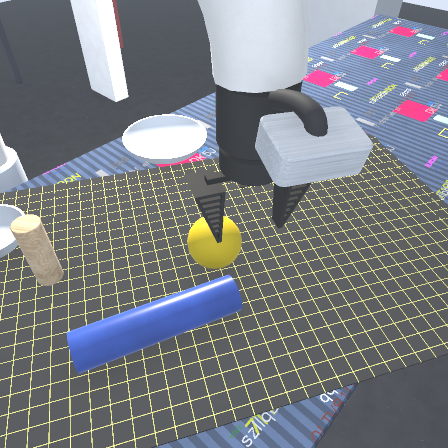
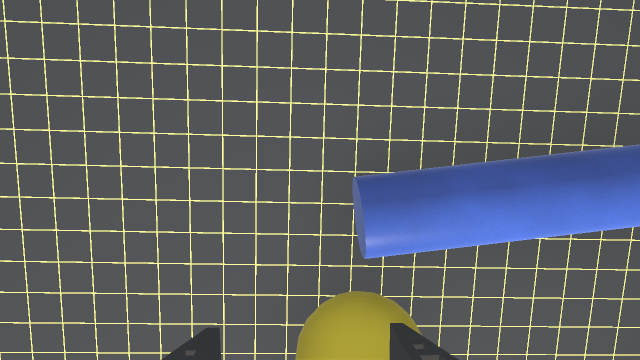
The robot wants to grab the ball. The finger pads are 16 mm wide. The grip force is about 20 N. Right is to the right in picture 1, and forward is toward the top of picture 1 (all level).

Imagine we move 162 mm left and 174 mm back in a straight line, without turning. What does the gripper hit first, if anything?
Nothing
